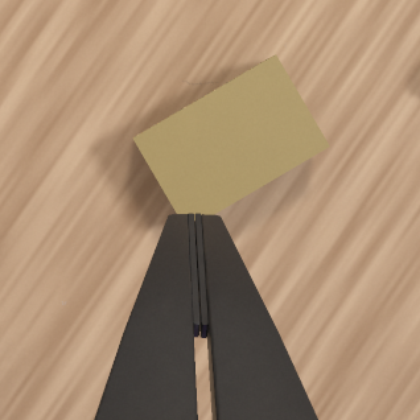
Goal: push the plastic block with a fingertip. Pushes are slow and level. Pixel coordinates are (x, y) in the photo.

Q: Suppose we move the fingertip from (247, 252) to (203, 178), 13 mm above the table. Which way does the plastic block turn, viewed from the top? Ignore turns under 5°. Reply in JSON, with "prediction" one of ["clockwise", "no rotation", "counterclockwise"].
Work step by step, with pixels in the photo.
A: In the photo, it goes mostly up.
The center of mass is at (227, 141).
The push's line passes left of the center of mass.
Pushing up, left of the center of mass, turns it clockwise.
Answer: {"prediction": "clockwise"}
